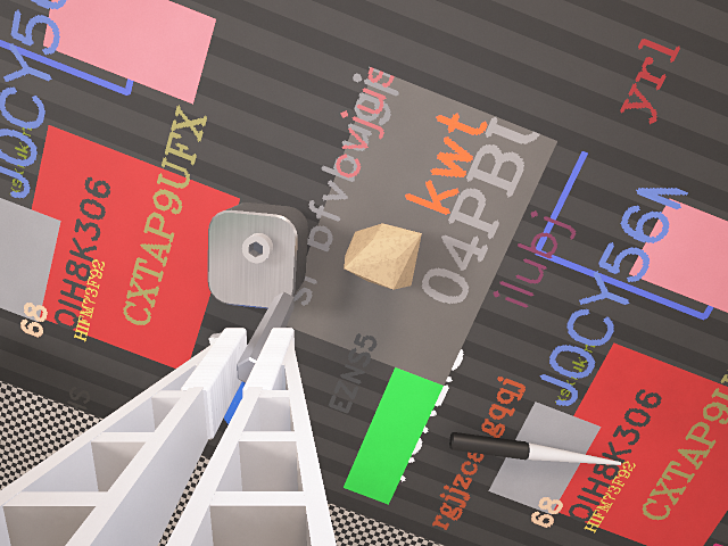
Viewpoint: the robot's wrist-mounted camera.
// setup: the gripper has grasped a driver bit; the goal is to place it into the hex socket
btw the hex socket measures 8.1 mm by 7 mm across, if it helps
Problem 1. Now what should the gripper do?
Swing the driver bit's back end 3.7° to the left, pivoting on its leading end. Turn it 5.3° clockwise, as seen from its back end. Move the driver bit 31.3 mm to the left and 1.1 mm toward the top of the picture. Then slide it straight in.
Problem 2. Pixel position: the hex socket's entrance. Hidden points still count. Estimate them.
(255, 249)
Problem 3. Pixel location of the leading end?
(284, 301)
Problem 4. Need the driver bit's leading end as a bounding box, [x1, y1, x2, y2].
[276, 293, 293, 310]
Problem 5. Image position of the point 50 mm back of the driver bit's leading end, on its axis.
(255, 361)
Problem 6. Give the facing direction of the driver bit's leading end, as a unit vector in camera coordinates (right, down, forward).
[0.01, -0.26, 0.97]
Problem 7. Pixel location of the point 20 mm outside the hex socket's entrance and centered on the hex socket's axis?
(244, 258)
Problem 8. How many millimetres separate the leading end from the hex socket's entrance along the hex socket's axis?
80.1 mm
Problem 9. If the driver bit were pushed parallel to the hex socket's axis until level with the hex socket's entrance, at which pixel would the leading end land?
(319, 252)
